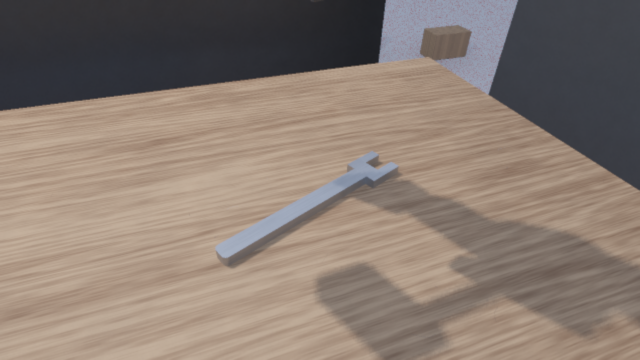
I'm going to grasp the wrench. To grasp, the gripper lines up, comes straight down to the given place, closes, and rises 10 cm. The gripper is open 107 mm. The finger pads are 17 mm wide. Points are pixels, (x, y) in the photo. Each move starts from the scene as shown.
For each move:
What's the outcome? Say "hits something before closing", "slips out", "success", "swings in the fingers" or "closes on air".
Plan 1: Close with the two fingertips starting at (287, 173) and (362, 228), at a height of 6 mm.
success
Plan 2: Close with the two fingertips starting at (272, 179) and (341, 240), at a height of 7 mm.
success
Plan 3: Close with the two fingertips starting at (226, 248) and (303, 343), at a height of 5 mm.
hits something before closing
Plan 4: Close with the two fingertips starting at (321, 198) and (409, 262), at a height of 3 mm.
hits something before closing
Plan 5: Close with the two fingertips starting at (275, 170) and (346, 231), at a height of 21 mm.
closes on air
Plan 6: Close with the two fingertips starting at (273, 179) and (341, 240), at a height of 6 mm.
success
